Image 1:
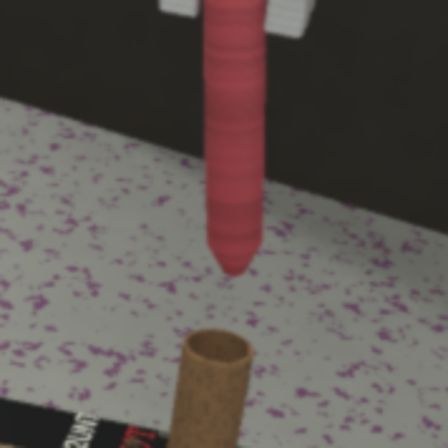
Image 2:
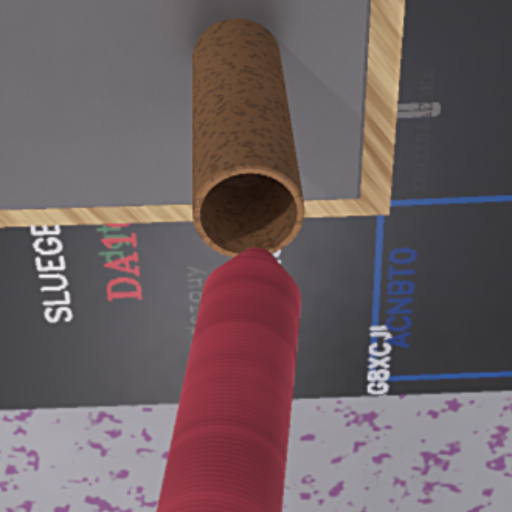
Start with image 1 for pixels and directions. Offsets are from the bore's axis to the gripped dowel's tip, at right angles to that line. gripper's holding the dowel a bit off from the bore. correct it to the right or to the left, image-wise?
to the left

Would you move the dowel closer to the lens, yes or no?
Yes

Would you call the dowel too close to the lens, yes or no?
No

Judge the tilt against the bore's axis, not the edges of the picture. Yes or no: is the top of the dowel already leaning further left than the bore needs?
yes
